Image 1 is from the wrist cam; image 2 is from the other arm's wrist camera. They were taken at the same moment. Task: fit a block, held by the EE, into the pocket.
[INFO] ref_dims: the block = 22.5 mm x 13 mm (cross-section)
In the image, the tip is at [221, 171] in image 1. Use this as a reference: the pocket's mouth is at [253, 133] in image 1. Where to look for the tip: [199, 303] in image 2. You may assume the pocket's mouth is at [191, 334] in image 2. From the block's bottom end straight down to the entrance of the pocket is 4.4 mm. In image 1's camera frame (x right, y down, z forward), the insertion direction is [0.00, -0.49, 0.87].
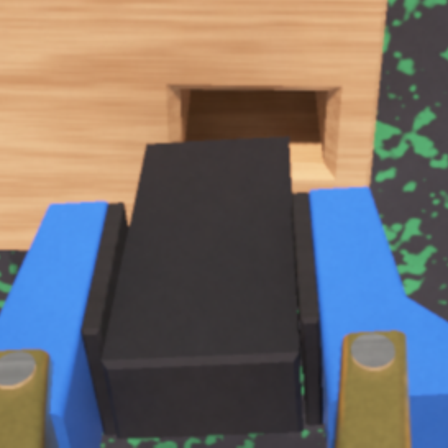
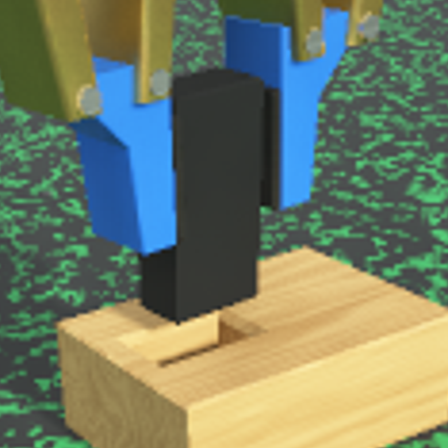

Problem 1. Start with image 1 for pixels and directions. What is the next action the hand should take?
Roll the block 5° clockwise, as seen from its back end. Shift the block 5.0 mm right and 4.5 mm to the near side. Then slide it straight in.
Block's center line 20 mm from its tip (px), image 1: [215, 254]
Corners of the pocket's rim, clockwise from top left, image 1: [179, 95], [328, 97], [324, 170], [181, 168]
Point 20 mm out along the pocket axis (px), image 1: [253, 212]
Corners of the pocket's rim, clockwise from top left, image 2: [128, 338], [218, 310], [255, 330], [163, 361]
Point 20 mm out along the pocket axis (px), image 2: [189, 243]
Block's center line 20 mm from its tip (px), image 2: [199, 211]
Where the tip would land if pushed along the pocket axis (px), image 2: [199, 322]
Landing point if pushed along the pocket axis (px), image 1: [222, 155]
